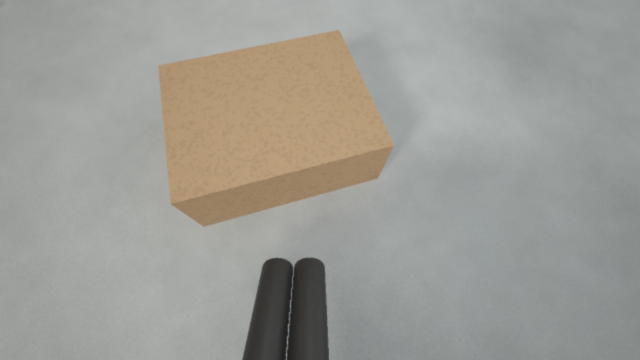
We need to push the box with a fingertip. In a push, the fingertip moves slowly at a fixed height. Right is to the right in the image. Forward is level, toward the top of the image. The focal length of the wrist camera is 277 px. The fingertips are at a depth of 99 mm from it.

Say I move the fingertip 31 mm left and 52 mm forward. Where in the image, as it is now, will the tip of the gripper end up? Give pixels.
(225, 141)

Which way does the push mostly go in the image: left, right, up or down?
up

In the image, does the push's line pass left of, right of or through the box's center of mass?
Left of it

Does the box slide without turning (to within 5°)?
No

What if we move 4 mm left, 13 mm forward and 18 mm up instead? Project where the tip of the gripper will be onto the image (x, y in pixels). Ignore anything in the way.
(279, 216)

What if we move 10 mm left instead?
(264, 266)
